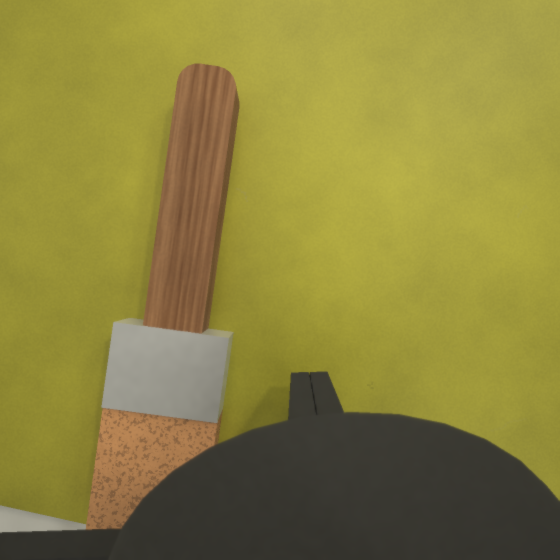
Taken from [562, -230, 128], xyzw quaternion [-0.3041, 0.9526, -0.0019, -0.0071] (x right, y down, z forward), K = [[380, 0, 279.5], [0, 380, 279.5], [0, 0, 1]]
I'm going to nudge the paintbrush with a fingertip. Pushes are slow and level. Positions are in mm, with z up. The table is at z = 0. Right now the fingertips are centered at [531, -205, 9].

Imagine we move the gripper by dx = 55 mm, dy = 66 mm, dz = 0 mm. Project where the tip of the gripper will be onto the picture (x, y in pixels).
[44, 473]

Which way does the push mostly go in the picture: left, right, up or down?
left

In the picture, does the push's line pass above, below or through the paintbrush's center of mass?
Below it

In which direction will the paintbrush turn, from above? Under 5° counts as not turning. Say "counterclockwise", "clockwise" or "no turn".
clockwise
